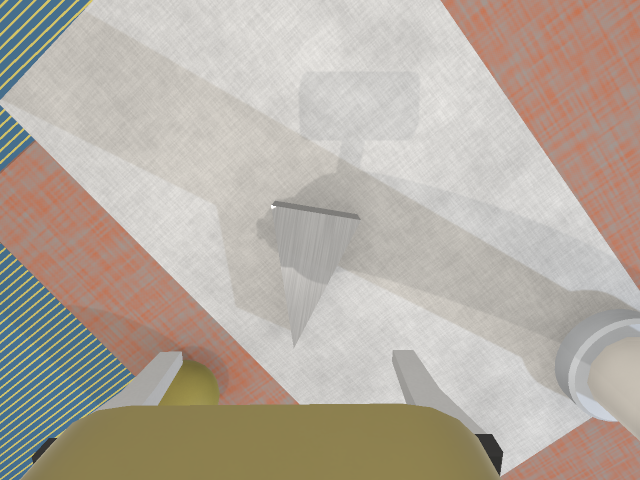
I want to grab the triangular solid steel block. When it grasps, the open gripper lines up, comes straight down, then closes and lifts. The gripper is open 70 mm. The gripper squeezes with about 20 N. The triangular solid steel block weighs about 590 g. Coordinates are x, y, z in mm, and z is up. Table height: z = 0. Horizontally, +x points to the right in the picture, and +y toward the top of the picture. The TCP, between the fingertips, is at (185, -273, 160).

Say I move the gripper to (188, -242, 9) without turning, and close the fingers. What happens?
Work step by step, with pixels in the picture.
Open fingertips: (258, 203) and (356, 203)
Their height above the table: 9 mm
Way in: clear.
The fingers overlap it by 15 mm from their tips.
They meet a corner or a slope.
That's too steep for friction to hold.
Answer: It slips out as the fingers close.

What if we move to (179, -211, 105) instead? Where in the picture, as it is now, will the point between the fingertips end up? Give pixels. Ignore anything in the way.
(280, 163)

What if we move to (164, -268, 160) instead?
(224, 343)

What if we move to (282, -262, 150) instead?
(564, 312)

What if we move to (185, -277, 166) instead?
(286, 377)
